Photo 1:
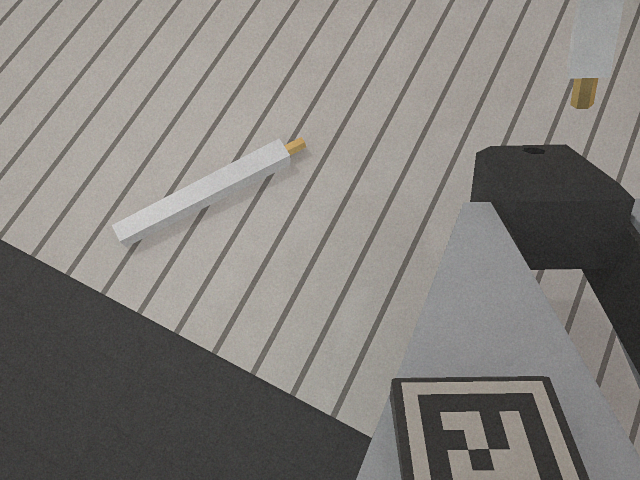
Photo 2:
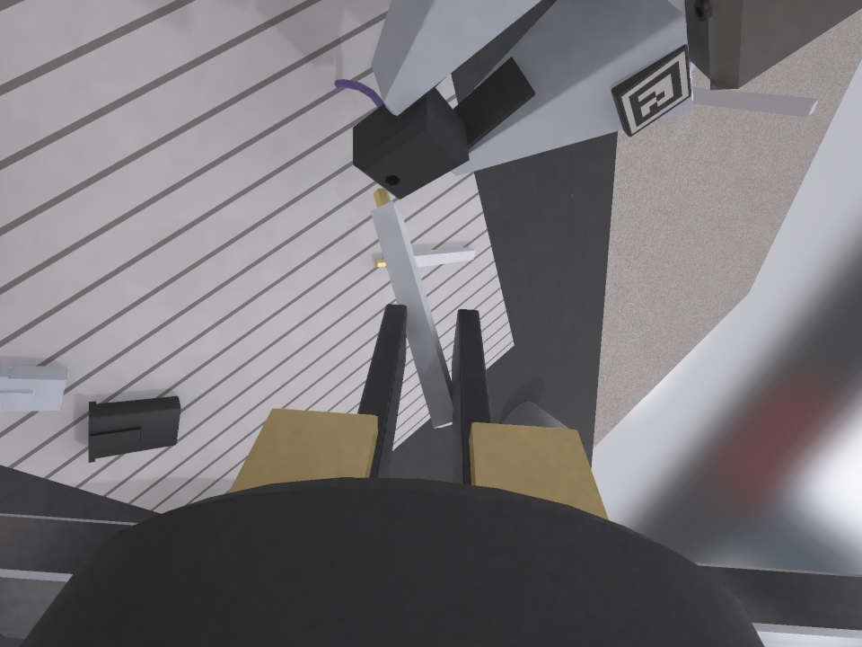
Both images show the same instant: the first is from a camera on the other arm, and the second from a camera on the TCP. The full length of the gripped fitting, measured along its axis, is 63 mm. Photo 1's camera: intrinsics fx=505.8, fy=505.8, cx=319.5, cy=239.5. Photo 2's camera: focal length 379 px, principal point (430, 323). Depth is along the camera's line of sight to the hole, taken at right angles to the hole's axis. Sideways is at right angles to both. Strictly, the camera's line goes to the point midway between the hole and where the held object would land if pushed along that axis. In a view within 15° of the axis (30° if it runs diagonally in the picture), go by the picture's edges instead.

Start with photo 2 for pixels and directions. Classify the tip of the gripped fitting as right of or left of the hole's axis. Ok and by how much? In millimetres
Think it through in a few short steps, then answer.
Tip at (380, 192), hole at (392, 180)
Gap along the axis ≈ 9.5 mm
Pushed straight in, it lands at (379, 164)
Its miss has a component of 12.1 px left
Scale that way ≈ 3.53 px/mm
Offset = 12.1 / 3.53 = 3.4 mm
Final answer: Left, 3.4 mm
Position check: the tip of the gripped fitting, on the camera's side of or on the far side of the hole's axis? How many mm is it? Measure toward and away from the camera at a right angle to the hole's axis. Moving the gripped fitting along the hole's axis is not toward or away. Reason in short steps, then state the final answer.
Photo 2: tip at (380, 192), hole at (392, 180)
Photo 1: tip at (581, 105), hole at (534, 150)
Let g be the gap along the axis, d the offset away from photo 2's camera, and s the offset to the right in photo 2
s ≈ -3.4 mm
In photo 2 it looks 3.0 mm out along the axis: 0.75 g + 0.66 d + 0.01 s = 3.0
In photo 1 it looks 7.0 mm across the axis (right is positive): -0.95 d - 0.31 s = 7.0
Solving: g = 9.6 mm, d = -6.3 mm
Final answer: Camera's side, 6.3 mm
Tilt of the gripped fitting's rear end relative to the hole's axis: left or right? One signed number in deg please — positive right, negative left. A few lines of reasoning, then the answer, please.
Tip at (380, 192)
50 mm back along its center line: (432, 368)
If it were straight, that would be at (386, 376)
The difference has a component of 46.2 px right
At about 4.48 px/mm, that's 46.2 / 4.48 = 10.3 mm
Its rear end leans asin(10.3 / 50) = 12° that way, so its tip points left
Final answer: 12
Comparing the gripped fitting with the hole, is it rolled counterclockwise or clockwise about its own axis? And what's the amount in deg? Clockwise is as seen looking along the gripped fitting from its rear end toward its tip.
Clockwise, 18°
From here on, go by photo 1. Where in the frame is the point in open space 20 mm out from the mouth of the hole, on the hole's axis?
(552, 47)
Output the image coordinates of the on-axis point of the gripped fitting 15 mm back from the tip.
(595, 24)
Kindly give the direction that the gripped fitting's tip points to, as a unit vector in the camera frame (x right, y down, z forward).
[0.15, 0.78, 0.61]
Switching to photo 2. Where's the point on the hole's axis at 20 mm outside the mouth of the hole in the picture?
(395, 239)
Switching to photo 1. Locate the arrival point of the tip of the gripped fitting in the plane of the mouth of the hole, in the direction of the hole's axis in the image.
(571, 152)
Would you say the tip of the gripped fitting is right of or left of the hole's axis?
Right
